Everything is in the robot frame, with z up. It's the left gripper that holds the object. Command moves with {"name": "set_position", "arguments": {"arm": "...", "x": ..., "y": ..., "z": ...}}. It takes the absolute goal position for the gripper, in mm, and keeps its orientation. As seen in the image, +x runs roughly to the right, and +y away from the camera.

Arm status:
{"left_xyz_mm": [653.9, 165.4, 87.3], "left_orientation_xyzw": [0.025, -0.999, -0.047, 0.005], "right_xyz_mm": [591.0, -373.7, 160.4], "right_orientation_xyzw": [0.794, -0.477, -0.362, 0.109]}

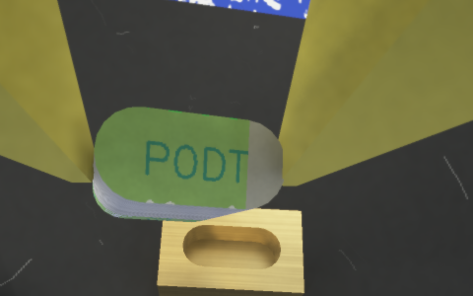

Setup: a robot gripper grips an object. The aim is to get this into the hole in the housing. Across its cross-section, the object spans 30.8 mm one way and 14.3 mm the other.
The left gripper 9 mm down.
{"name": "set_position", "arguments": {"arm": "left", "x": 653.9, "y": 165.4, "z": 78.3}}
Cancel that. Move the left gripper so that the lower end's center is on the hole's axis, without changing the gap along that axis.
{"name": "set_position", "arguments": {"arm": "left", "x": 674.4, "y": 168.1, "z": 87.3}}
